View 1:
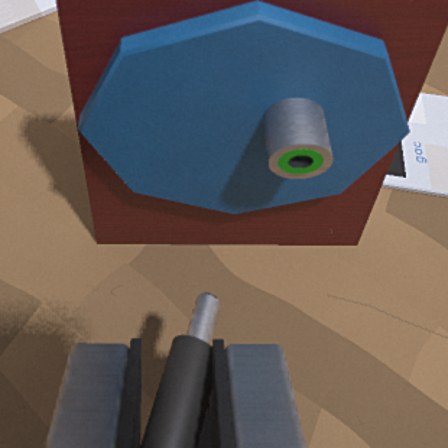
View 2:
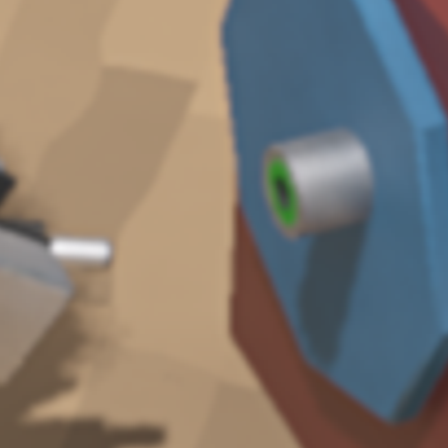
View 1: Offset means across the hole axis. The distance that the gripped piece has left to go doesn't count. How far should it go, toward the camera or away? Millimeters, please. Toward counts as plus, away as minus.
+19.8 mm
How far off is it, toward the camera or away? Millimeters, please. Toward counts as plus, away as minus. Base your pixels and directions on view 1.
-19.8 mm
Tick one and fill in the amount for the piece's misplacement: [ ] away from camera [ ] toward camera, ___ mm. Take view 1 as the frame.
Away from camera, 19.8 mm
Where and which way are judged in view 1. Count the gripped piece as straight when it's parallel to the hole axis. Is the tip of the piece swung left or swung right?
It's swung right.
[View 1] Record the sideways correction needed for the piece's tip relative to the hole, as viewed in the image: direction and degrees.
Left, 16°
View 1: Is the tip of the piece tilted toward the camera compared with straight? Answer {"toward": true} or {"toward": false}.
{"toward": false}
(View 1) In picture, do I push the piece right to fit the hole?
Yes
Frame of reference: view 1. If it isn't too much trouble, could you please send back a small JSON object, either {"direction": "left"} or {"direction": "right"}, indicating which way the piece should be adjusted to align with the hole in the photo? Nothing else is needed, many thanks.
{"direction": "right"}
